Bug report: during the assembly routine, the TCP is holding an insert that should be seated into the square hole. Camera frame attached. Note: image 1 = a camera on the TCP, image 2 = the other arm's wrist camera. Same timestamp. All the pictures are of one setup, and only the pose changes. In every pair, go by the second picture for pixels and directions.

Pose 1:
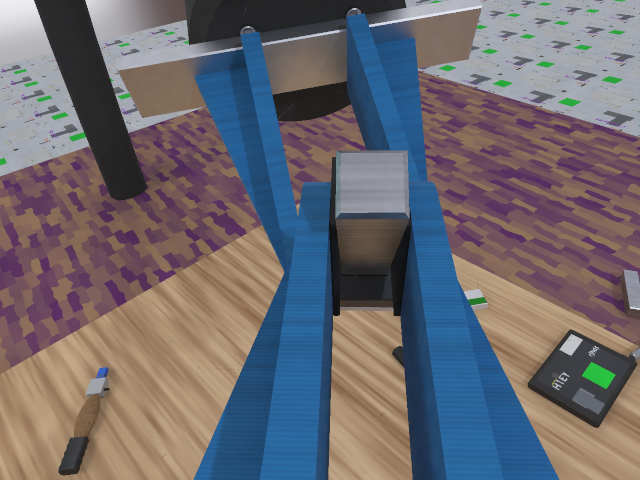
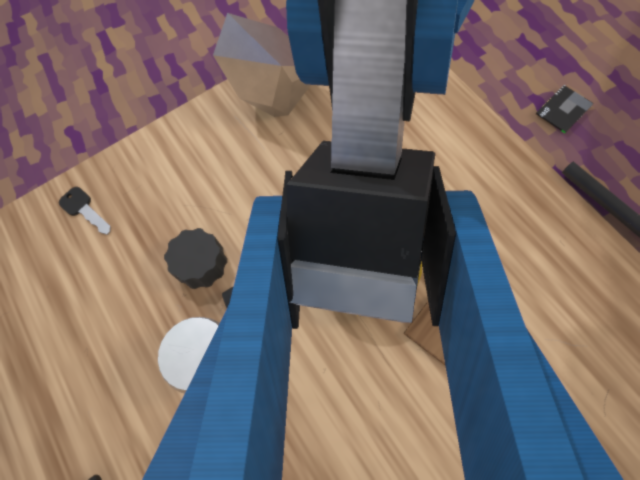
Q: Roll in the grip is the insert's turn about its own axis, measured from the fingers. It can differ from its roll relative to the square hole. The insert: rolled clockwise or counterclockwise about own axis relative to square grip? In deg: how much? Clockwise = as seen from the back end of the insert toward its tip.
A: 0.0 degrees

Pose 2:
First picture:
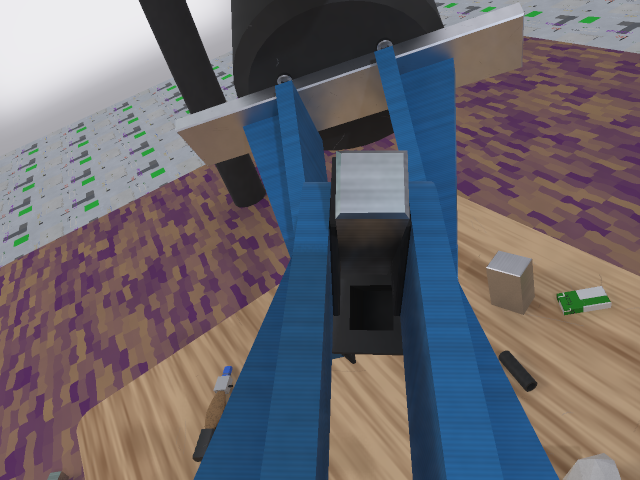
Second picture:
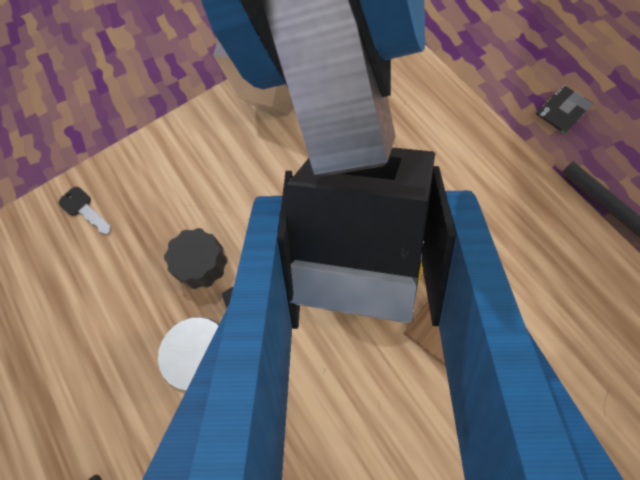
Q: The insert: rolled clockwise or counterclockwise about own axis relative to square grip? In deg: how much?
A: 0.0 degrees

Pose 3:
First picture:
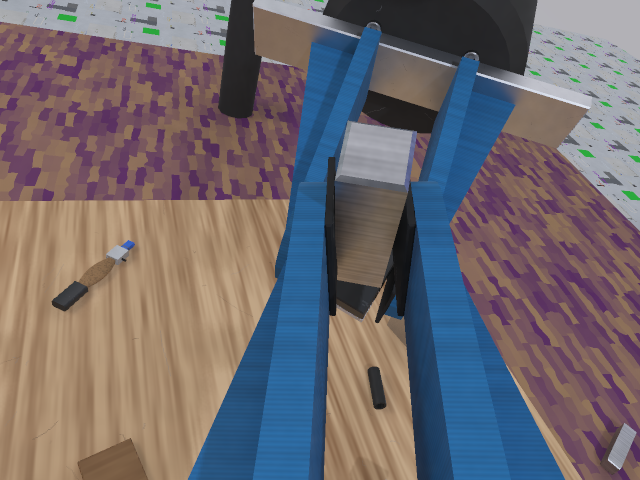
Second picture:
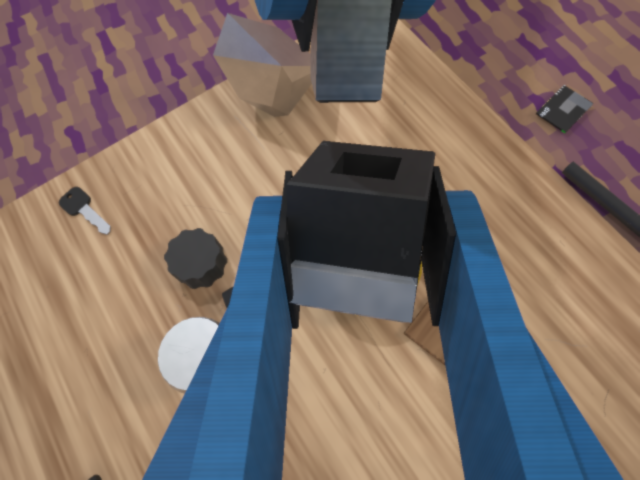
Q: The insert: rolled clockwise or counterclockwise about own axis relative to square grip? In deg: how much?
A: clockwise, 10.0 degrees
